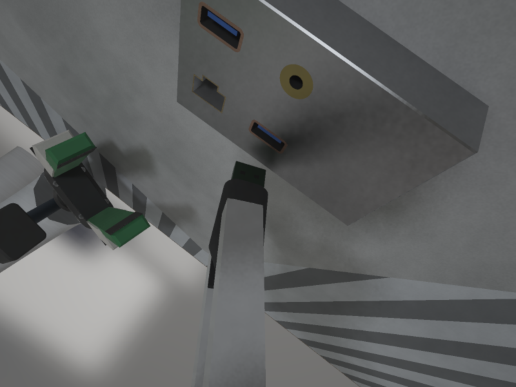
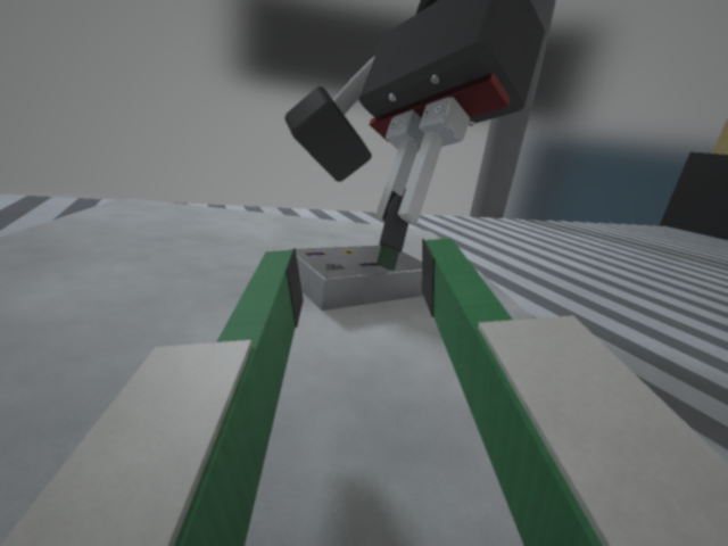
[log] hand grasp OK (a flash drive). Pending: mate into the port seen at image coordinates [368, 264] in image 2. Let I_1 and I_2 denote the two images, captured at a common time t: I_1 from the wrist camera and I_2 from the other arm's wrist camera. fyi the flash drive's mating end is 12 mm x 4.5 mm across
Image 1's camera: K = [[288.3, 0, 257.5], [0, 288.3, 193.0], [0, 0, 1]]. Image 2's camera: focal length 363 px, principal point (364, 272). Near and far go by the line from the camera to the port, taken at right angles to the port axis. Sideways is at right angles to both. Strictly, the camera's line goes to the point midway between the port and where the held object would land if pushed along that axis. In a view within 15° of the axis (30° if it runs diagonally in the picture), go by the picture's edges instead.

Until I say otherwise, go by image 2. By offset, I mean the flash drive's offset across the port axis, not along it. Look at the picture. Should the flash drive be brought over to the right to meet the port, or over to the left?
left

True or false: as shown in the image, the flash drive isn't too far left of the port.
True

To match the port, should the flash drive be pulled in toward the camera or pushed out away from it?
Pushed out

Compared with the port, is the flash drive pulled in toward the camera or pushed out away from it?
Pulled in

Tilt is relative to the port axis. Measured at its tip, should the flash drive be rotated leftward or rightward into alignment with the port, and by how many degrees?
Rightward, 6°

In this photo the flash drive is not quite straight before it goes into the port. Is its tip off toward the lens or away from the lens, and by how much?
Toward the lens, 28°

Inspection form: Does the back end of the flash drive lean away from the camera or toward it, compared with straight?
The back end leans 28° away from the camera.

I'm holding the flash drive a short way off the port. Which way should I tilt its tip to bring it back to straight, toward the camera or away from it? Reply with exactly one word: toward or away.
away
